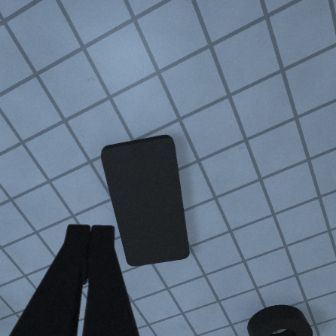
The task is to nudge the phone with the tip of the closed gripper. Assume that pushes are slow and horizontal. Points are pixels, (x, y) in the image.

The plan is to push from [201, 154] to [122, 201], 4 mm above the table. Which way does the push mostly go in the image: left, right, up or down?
left

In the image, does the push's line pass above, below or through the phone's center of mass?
Above it

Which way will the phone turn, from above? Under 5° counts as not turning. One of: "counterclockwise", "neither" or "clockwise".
counterclockwise
